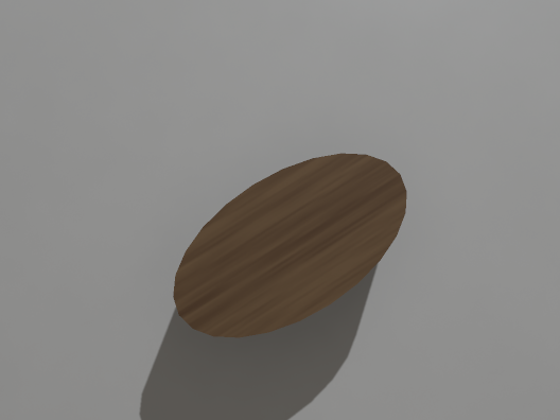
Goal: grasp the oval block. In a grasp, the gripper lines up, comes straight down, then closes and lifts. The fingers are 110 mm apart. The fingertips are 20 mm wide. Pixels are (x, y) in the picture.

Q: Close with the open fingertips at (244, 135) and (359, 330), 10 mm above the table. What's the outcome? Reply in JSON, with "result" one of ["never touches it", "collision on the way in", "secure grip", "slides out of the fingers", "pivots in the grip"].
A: {"result": "secure grip"}
